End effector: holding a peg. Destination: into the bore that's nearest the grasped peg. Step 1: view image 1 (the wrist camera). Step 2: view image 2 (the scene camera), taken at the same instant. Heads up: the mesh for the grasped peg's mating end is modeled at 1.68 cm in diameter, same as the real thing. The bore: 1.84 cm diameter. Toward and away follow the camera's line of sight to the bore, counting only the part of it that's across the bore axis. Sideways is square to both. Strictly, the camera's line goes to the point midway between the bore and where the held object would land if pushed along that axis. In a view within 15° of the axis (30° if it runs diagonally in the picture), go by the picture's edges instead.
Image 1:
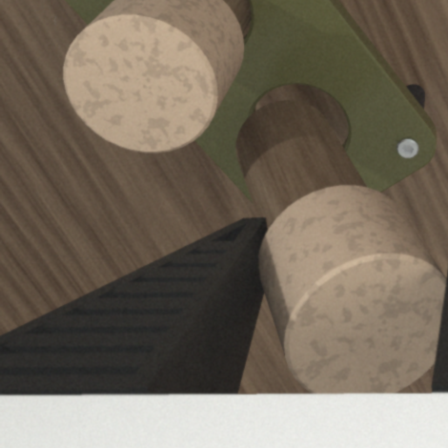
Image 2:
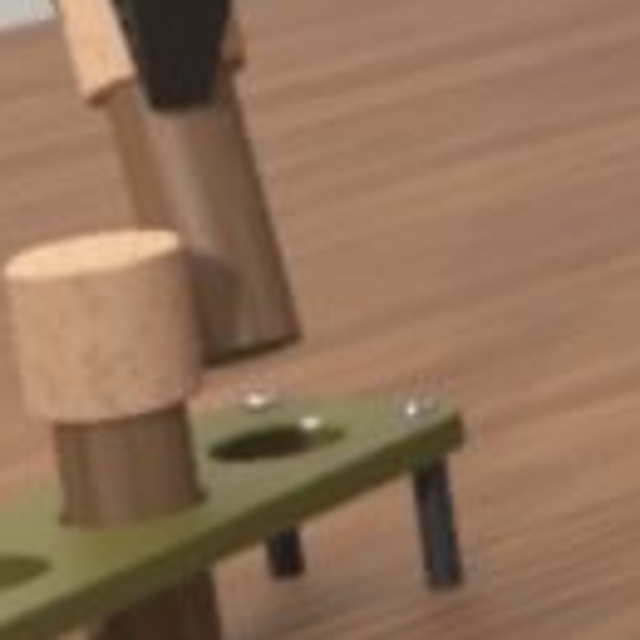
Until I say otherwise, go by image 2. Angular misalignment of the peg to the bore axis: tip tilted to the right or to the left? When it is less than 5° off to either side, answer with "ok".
Right

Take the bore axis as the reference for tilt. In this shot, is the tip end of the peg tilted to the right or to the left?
It's tilted to the right.
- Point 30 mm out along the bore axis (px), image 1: (269, 214)
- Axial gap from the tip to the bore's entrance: 12.5 mm
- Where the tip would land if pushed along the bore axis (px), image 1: (296, 113)

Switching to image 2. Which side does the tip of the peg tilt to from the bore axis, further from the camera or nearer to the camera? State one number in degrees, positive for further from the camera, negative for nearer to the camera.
-20

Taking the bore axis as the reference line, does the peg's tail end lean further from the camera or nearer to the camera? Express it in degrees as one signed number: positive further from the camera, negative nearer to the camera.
20

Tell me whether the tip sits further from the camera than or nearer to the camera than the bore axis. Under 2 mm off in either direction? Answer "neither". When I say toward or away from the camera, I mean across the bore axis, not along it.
neither

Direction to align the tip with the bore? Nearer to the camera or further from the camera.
Further
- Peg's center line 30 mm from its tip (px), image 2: (181, 136)
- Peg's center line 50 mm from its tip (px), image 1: (360, 303)
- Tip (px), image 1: (284, 144)
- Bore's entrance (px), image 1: (299, 130)
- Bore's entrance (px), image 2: (278, 440)
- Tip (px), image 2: (240, 354)
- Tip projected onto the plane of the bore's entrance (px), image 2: (254, 446)

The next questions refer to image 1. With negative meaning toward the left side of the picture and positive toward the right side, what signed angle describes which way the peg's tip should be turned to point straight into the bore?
+19°

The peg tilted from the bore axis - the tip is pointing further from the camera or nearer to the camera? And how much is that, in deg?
Further, 9°

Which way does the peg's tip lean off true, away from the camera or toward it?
Away

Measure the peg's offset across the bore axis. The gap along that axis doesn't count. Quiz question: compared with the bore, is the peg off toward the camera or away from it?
Toward it

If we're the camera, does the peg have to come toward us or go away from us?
away from us
